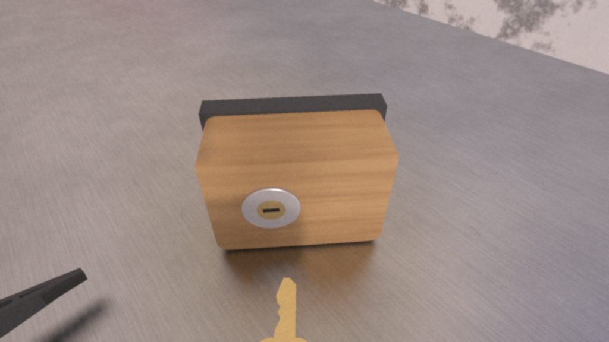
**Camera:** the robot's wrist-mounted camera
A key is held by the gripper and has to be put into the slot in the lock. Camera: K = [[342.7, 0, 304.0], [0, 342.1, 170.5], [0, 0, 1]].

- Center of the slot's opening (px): [271, 210]
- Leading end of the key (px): [286, 279]
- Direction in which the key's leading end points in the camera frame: [0.00, -0.71, 0.70]
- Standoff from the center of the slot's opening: 35.2 mm
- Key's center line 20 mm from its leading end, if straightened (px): [288, 329]
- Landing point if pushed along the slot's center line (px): [283, 212]
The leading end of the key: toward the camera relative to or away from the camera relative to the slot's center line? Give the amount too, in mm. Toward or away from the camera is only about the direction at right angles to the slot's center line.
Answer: Away, 1.7 mm
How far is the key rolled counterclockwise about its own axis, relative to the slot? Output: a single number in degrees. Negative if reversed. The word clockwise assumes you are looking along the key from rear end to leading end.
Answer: 0
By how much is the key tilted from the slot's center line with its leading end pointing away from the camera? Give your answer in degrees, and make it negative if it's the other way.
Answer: -3
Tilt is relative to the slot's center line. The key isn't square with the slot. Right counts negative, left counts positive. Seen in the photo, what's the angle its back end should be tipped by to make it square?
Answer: -4°
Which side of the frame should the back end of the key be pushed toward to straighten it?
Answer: Right
